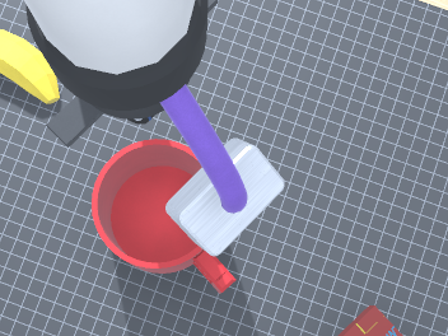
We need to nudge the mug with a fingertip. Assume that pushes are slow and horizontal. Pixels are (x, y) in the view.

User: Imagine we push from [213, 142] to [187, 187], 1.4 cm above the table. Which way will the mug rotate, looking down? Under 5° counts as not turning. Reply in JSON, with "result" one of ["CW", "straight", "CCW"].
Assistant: {"result": "straight"}
